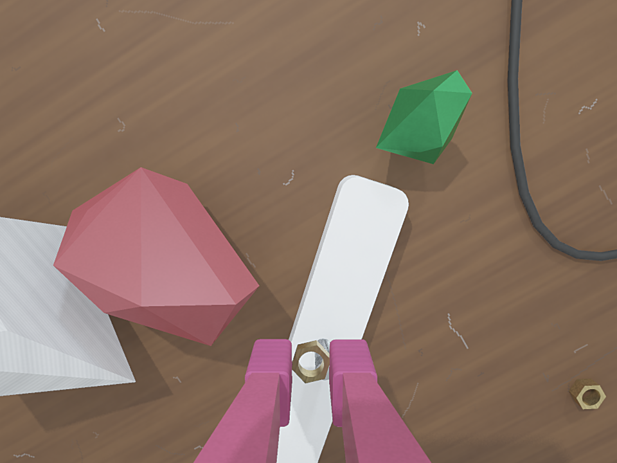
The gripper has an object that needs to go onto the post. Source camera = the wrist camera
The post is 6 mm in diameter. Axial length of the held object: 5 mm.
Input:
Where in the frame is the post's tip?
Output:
(324, 371)

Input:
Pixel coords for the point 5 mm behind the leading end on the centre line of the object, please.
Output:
(311, 364)

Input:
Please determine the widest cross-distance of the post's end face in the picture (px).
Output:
19

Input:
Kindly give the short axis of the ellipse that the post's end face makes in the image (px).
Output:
17

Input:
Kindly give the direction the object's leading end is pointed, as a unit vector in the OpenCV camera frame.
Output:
[-0.02, -0.03, 1.00]

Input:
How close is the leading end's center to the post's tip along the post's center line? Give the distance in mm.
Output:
7.2 mm

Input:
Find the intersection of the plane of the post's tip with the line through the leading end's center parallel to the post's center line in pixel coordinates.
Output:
(310, 346)

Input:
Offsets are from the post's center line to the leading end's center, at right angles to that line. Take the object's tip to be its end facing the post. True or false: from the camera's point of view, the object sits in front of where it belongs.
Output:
True

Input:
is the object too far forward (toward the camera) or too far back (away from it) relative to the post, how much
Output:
too far forward, 8.5 mm

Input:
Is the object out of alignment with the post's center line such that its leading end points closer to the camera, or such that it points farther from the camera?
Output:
Farther

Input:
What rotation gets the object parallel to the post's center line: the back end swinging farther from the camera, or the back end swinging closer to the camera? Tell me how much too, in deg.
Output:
9° farther

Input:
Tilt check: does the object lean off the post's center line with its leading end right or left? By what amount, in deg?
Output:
2° left
